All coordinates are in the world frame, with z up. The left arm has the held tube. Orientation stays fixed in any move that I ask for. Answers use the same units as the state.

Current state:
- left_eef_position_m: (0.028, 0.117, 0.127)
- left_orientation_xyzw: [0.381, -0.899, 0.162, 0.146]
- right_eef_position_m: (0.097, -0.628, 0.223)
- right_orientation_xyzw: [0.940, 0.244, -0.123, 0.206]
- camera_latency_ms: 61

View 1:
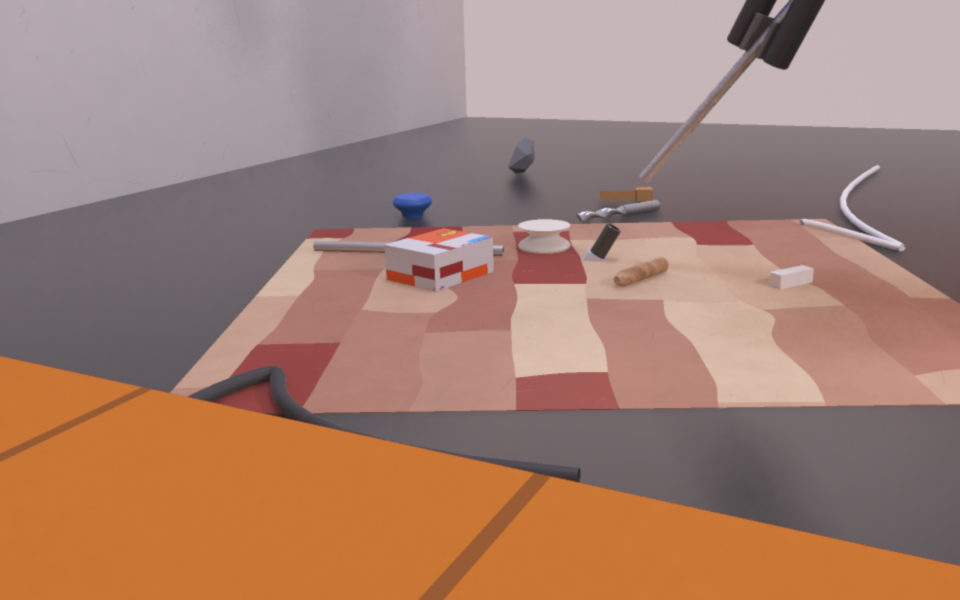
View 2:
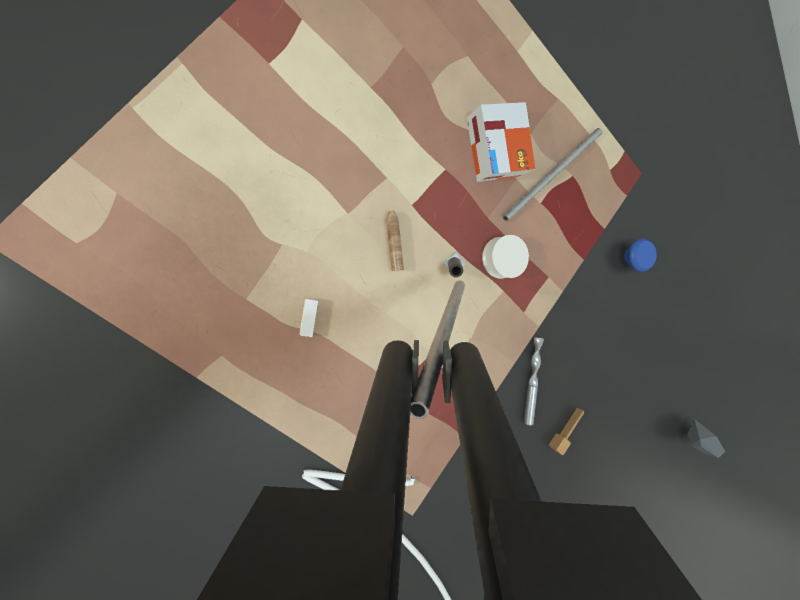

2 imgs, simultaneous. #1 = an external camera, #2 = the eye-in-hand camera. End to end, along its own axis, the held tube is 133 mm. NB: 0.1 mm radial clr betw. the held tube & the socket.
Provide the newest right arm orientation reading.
[0.940, 0.244, -0.123, 0.206]
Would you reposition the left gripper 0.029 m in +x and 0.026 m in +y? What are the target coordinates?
(0.057, 0.143, 0.127)
